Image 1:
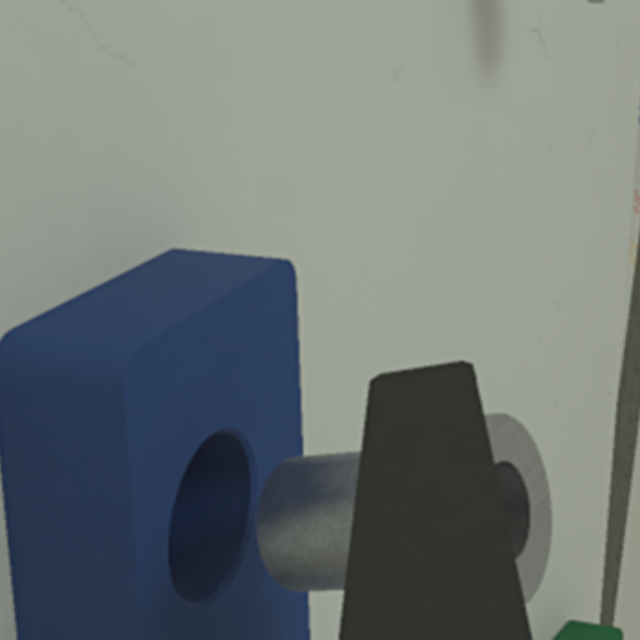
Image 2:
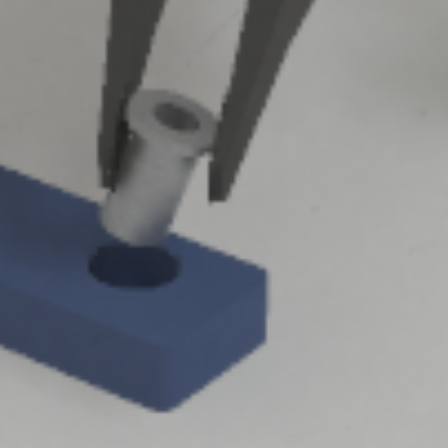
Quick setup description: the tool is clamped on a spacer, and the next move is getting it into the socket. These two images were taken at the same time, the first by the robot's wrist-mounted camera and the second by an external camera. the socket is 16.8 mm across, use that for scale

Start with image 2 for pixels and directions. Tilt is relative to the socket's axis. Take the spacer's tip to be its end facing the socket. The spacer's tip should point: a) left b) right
b
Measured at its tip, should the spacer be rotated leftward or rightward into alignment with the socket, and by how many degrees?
Rightward, 17.6°
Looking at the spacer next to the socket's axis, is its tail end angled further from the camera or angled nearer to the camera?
nearer
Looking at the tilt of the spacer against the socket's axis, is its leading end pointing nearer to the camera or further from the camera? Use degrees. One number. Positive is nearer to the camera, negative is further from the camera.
-3.0
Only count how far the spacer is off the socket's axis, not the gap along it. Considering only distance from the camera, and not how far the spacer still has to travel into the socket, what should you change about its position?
Move it farther from the camera
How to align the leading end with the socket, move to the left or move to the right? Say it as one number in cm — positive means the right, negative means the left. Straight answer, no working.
0.0
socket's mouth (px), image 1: [215, 516]
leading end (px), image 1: [299, 523]
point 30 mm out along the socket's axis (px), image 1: [502, 562]
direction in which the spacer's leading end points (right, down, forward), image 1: [-0.87, 0.16, 0.47]
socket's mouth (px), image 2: [134, 264]
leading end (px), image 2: [133, 224]
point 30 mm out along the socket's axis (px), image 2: [137, 117]
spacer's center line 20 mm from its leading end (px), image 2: [169, 134]
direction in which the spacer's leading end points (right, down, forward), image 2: [-0.34, 0.77, 0.53]
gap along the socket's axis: 0.9 cm
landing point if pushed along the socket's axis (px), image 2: [132, 266]
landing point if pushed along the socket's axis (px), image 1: [219, 510]
